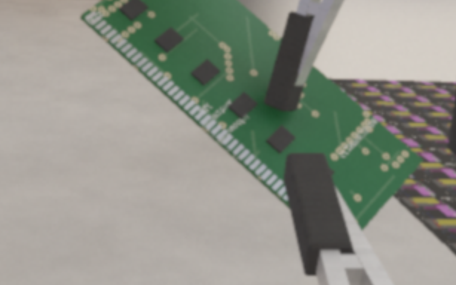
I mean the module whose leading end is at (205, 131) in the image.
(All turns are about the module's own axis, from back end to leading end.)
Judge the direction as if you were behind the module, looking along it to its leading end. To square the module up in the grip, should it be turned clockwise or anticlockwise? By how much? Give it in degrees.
clockwise, 29°
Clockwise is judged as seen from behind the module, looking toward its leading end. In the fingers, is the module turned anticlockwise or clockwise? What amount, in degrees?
anticlockwise, 29°
